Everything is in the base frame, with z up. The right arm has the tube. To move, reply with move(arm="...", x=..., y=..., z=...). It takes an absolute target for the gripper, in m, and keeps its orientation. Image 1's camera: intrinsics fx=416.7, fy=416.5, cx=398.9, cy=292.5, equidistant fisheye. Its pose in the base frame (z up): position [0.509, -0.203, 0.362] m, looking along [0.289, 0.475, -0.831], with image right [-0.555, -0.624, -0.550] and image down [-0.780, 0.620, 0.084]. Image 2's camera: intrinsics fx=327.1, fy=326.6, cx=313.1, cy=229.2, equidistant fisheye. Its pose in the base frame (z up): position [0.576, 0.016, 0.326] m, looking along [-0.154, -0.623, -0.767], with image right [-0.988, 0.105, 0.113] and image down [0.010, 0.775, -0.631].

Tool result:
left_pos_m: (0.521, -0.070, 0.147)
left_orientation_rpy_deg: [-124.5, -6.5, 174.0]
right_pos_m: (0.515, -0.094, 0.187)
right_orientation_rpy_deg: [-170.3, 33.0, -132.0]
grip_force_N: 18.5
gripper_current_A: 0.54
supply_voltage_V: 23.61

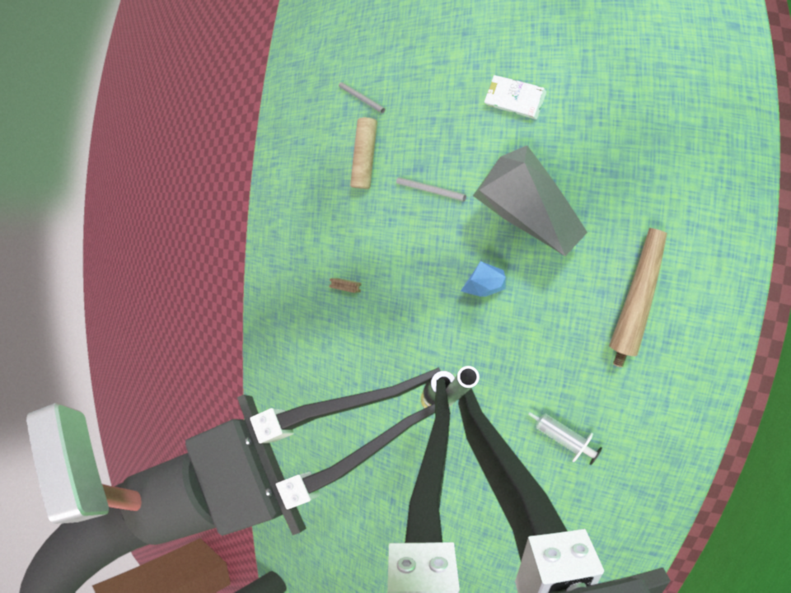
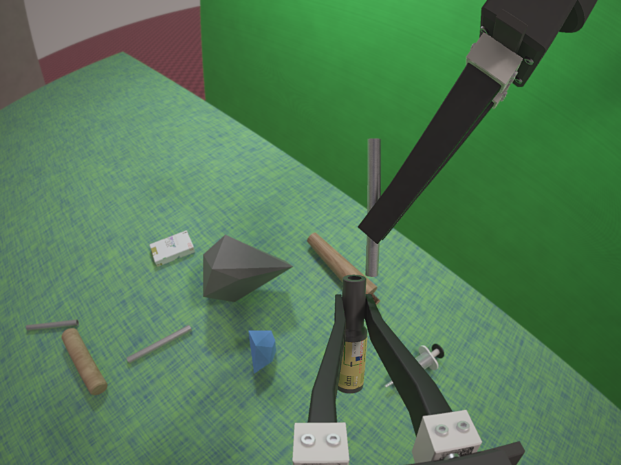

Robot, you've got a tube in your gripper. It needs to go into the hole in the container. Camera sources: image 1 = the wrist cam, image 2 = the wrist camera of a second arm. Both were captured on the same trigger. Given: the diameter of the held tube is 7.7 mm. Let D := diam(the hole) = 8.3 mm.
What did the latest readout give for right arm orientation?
[-170.3, 33.0, -132.0]

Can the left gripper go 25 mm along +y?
move(arm="left", x=0.521, y=-0.045, z=0.147)
